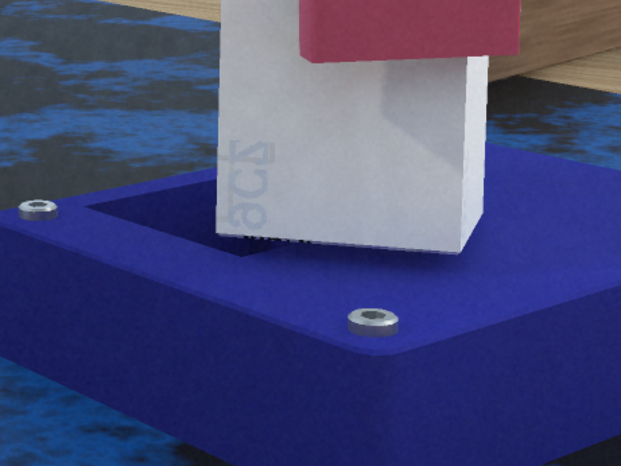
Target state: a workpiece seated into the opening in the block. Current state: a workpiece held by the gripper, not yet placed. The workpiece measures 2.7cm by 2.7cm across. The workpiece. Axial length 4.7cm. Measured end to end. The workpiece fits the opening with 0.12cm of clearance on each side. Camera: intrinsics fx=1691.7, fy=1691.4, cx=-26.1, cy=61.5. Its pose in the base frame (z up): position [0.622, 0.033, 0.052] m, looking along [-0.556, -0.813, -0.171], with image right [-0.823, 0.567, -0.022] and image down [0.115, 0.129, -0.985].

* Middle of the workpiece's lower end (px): (354, 225)
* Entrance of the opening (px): (246, 210)
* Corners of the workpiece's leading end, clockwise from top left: (215, 236), (265, 200), (482, 216), (460, 255)
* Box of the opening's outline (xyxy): [82, 172, 415, 257]
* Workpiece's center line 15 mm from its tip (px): (357, 100)
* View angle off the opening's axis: 75 degrees
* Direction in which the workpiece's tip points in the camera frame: [-0.01, 1.00, 0.09]
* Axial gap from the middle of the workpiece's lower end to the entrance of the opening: 1 mm
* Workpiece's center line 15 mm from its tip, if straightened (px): (356, 102)
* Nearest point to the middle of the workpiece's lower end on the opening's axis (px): (246, 199)
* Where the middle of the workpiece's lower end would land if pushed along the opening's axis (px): (354, 237)

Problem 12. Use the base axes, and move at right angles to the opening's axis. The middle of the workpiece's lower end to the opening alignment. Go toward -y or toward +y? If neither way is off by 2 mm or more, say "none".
-y

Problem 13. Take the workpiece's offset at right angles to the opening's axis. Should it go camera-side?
No.

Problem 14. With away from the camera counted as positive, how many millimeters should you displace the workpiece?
11 mm

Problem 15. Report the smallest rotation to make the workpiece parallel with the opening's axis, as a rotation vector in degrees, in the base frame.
[-3, 4, 0]

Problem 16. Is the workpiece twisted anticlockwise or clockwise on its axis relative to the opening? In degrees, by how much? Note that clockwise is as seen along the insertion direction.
Anticlockwise, 34 degrees

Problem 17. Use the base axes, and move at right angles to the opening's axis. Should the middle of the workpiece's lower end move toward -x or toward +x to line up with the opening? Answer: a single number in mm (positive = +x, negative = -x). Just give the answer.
1

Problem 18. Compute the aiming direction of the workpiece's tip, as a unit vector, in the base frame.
[0.08, 0.05, -1.00]

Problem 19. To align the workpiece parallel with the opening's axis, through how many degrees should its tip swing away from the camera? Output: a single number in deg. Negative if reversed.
5

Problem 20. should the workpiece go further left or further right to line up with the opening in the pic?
further left

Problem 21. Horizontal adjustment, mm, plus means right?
-13 mm
